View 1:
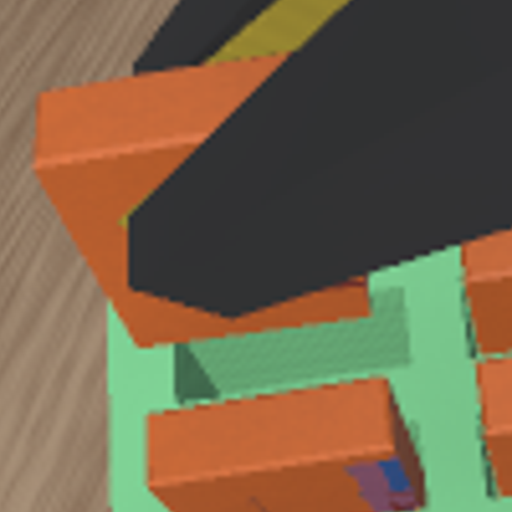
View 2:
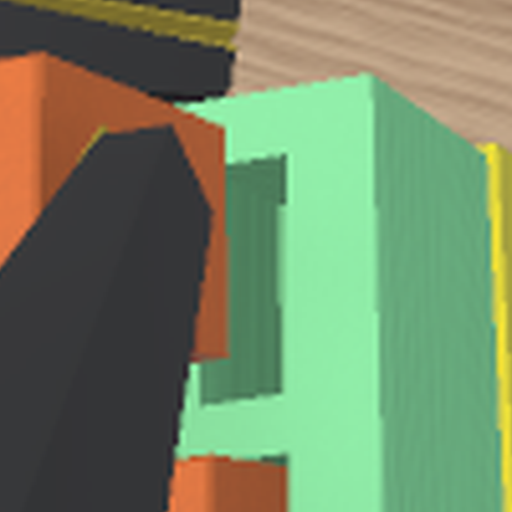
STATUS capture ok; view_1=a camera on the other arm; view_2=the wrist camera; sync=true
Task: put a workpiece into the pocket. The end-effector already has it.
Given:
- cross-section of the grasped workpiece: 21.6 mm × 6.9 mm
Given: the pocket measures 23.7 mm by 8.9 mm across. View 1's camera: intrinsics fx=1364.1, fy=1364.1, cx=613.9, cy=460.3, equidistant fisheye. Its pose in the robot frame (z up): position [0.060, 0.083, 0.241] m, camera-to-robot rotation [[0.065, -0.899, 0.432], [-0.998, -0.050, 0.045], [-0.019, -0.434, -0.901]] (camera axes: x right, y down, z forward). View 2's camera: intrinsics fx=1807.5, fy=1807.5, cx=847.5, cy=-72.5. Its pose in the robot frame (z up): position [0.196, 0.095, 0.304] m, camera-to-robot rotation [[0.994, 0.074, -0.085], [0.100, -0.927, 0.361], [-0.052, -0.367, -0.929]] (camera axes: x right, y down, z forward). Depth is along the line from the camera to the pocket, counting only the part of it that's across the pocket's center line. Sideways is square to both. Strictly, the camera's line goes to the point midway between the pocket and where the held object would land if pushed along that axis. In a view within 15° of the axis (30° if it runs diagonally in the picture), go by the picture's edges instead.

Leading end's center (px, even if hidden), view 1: (252, 301)
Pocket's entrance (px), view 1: (289, 344)
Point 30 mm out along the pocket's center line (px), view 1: (207, 183)
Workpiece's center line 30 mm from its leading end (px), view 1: (179, 113)
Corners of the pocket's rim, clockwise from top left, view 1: (173, 323), (403, 285), (412, 366), (175, 404)
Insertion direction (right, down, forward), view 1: [0.00, 0.35, 0.94]
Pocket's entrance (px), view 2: (244, 277)
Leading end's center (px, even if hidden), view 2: (194, 246)
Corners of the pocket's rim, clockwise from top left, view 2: (202, 167), (286, 154), (287, 393), (199, 406)
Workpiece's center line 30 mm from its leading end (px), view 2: (6, 195)
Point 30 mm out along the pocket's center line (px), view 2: (78, 214)
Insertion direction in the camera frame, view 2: [0.15, 0.35, 0.92]
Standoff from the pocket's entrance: 10 mm
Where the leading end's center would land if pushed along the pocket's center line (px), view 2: (243, 265)
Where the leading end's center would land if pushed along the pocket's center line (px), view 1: (277, 347)
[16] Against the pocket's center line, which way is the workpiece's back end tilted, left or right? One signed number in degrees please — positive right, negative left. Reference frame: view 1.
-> 3
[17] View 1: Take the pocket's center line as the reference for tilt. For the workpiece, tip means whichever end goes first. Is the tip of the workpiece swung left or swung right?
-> It's swung left.
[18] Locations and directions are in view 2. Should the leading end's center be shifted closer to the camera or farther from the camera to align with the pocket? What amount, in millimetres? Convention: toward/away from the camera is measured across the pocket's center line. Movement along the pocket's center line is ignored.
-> Closer, 1 mm
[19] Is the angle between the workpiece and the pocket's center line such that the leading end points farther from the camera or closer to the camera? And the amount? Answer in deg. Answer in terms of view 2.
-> Farther, 1°
